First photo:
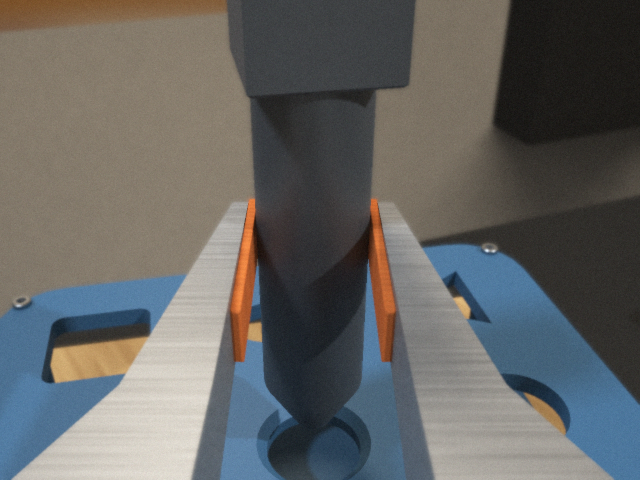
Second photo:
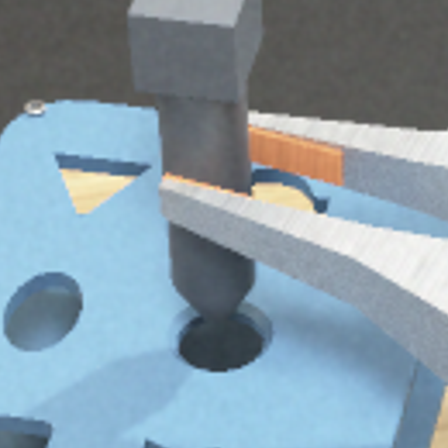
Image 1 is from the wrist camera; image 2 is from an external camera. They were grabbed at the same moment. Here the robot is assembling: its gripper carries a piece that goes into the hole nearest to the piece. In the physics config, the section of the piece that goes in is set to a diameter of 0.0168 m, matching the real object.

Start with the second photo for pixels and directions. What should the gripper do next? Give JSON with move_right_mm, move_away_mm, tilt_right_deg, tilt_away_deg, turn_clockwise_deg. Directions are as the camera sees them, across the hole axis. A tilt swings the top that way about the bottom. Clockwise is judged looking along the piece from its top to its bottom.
{"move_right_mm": 0.3, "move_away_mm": 0.0, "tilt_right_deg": 0, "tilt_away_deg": 0, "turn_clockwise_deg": 0}
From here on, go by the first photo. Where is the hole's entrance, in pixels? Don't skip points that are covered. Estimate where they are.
[313, 440]
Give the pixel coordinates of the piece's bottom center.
[312, 415]
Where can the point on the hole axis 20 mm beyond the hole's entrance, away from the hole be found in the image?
[313, 358]
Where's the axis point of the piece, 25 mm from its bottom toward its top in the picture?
[312, 304]
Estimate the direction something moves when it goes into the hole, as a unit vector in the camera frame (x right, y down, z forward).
[0.00, 0.85, 0.52]
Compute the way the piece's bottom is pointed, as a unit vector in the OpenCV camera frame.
[0.00, 0.85, 0.53]
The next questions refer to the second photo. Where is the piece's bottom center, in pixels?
[217, 312]
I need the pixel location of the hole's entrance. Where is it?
[220, 334]
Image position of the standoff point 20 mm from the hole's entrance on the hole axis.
[214, 260]
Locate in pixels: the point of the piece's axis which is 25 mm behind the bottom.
[210, 218]
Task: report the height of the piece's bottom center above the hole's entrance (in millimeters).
6.2
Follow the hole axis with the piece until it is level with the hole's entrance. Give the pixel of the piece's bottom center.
[218, 334]
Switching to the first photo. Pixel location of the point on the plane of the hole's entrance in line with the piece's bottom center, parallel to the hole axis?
[312, 439]
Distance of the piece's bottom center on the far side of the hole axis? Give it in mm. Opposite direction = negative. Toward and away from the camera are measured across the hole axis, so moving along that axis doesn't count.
+0.2
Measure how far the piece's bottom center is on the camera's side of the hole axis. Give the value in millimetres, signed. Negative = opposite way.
-0.2
